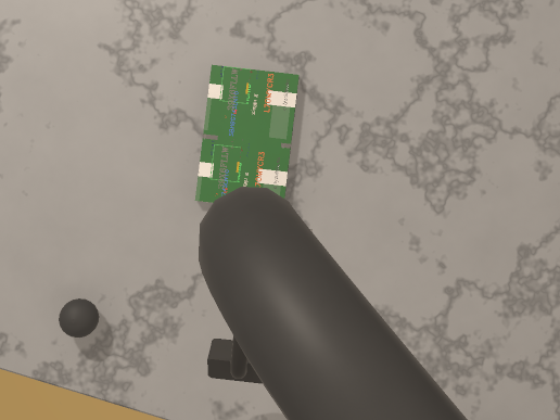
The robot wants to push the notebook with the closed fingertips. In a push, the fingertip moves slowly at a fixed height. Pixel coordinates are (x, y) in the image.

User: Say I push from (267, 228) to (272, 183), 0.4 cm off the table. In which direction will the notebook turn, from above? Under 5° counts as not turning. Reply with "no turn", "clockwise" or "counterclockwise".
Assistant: counterclockwise
